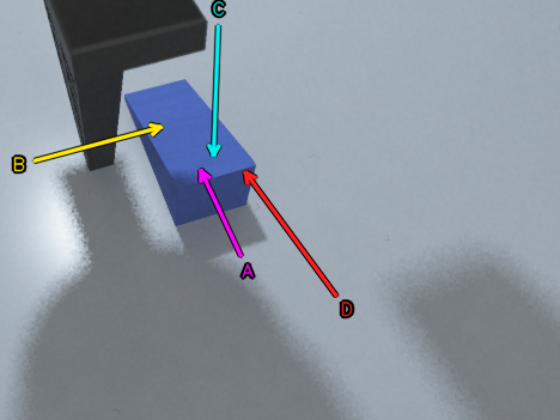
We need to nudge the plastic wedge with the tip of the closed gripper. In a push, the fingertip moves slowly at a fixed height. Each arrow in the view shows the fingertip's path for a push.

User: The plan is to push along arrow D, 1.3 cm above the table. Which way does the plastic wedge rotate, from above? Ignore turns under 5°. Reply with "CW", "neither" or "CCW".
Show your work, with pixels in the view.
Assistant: The push goes from (336, 295) to (245, 172).
In the view, it goes mostly up.
The center of mass is at (188, 150). Projected to the push's height, it's at (189, 140).
The push's line passes right of the center of mass.
Pushing up, right of the center of mass, turns it counterclockwise.
Answer: CCW
